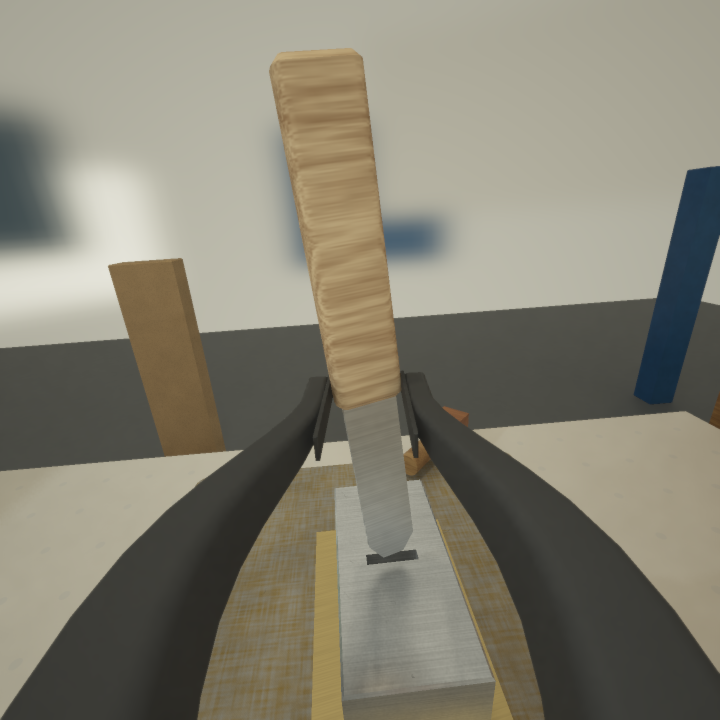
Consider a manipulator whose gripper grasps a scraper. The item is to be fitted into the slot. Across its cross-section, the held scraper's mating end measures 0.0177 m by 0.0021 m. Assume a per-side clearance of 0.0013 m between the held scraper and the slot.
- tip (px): (393, 552)
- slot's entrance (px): (392, 557)
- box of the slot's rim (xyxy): [366, 549, 418, 564]
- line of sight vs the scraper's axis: 41 degrees
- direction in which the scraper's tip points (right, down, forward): [0.15, 0.92, 0.37]
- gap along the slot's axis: 5 mm
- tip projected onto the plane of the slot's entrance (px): (393, 561)
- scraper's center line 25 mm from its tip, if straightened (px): (391, 501)

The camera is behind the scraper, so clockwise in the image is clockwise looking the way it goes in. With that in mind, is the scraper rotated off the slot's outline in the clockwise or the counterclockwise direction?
It's rotated off in the counterclockwise direction.

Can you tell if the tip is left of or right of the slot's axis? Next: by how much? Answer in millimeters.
0 mm

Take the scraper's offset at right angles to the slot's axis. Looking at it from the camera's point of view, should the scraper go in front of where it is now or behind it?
behind

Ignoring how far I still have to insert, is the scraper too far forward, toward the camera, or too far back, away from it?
It's too far forward.

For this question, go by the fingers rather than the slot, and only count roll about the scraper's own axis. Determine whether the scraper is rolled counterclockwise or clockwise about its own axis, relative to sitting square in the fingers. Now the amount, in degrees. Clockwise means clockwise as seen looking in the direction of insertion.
19 degrees counterclockwise

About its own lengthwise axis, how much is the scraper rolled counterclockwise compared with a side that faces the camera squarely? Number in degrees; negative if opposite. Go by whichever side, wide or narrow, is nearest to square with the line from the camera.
15

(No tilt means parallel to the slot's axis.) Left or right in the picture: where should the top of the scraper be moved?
Right

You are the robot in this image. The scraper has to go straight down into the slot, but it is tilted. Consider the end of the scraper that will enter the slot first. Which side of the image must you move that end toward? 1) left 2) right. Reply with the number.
1

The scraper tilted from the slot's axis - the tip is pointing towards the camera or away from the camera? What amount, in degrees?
1 degree away
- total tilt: 5 degrees
